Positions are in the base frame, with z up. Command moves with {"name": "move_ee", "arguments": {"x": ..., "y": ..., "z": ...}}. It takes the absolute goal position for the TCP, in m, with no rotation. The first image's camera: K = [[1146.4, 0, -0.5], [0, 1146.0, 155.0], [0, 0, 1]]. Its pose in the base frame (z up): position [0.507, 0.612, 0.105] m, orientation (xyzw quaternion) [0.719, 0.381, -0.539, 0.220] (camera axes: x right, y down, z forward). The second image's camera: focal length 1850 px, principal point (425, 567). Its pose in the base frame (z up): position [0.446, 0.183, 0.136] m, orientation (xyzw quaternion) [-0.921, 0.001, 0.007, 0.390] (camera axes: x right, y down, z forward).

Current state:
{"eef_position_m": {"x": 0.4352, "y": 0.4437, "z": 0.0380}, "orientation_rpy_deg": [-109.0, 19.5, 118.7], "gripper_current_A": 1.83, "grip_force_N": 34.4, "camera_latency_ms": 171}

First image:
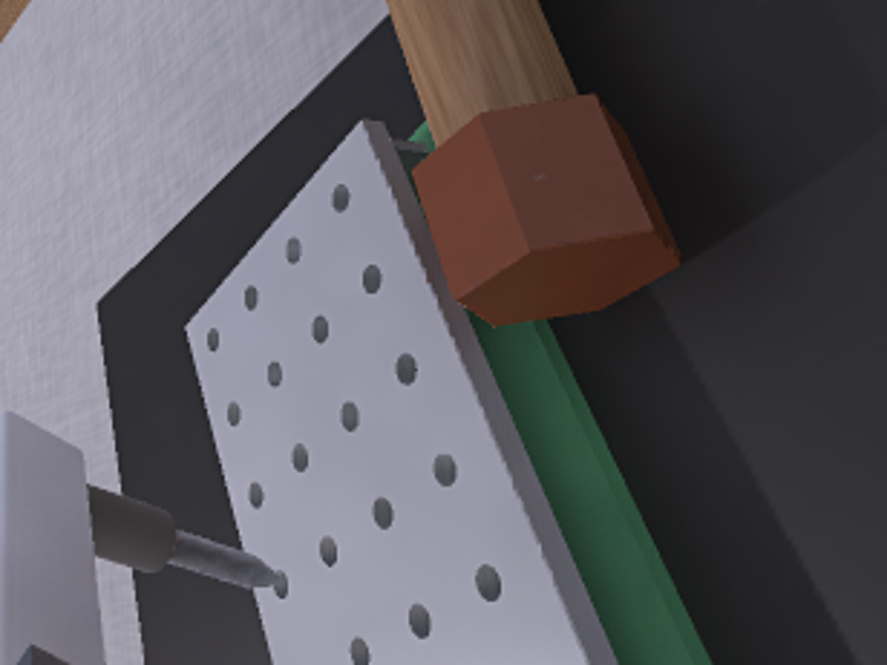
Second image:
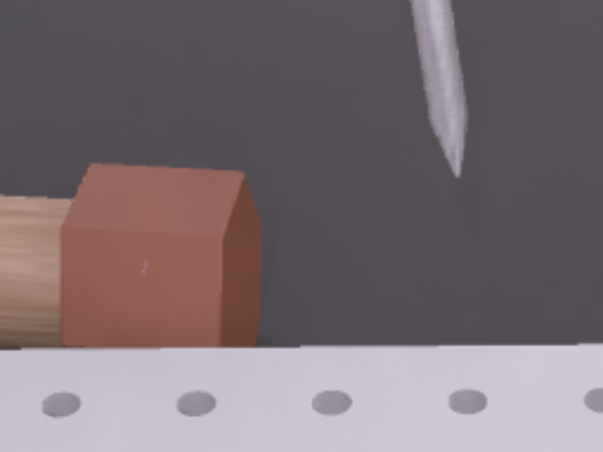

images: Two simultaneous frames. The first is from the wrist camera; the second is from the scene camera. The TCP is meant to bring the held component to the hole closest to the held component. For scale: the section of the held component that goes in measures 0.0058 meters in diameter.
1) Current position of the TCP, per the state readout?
{"x": 0.4352, "y": 0.4437, "z": 0.0380}
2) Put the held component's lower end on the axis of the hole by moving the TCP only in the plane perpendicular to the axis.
{"name": "move_ee", "arguments": {"x": 0.4367, "y": 0.4445, "z": 0.0380}}
